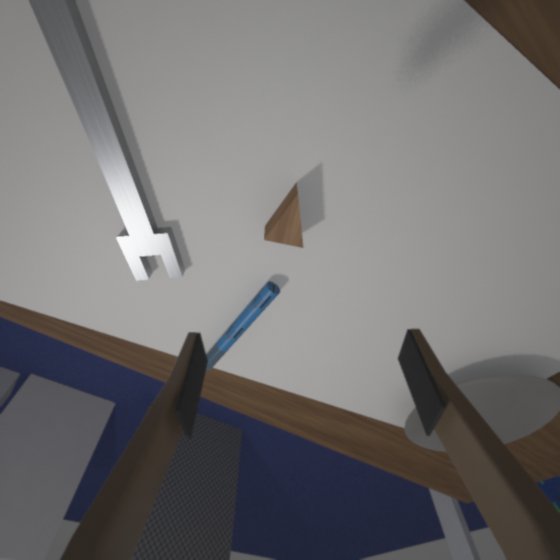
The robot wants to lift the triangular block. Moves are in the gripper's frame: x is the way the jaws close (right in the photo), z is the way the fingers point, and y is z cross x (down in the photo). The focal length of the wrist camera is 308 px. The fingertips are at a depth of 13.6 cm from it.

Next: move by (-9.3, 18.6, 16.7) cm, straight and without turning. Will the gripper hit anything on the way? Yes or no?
Yes
